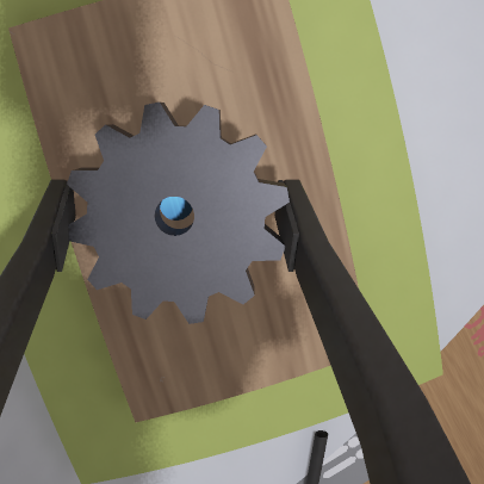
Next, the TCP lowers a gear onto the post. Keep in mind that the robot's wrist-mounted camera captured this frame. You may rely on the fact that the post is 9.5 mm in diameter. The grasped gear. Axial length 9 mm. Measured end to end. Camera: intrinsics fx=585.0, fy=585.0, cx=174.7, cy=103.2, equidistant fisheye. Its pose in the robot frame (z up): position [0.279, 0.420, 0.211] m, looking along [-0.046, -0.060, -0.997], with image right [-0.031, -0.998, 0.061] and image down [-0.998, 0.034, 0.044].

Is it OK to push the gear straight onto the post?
Not yet. Swing the gear's back end 10 deg to the right and 4 deg toward the bottom of the picture, pivoting on its leading end. Then slide it straight on.

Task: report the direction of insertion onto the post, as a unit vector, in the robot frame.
[0.00, 0.00, -1.00]

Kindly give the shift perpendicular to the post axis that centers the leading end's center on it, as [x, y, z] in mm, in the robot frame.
[0.1, 0.0, 0.0]

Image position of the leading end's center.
(178, 210)

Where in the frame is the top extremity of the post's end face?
(176, 187)

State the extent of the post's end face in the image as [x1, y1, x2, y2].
[159, 187, 193, 220]

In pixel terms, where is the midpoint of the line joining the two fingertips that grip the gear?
(175, 198)

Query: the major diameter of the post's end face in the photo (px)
34 px

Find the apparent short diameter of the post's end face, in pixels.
33 px

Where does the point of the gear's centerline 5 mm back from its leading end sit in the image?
(176, 213)

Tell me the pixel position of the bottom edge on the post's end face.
(176, 220)

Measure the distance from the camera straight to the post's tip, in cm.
16.3 cm

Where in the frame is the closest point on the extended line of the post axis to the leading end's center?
(178, 210)

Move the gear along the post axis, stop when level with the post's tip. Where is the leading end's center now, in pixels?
(176, 204)
